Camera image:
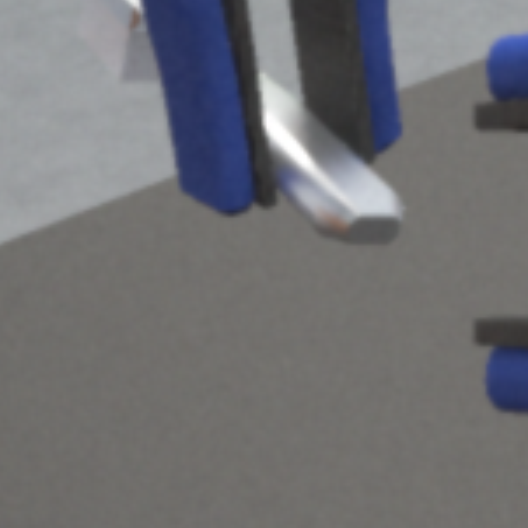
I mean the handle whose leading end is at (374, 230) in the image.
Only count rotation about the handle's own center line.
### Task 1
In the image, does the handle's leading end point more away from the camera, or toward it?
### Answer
Toward

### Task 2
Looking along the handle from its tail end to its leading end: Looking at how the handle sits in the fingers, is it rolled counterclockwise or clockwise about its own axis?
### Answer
Counterclockwise

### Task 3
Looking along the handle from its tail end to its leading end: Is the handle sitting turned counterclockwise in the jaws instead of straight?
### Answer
Yes

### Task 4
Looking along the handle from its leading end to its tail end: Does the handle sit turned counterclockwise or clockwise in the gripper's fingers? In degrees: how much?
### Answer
Clockwise, 18°

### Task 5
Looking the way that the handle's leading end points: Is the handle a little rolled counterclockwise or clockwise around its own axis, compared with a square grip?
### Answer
Counterclockwise
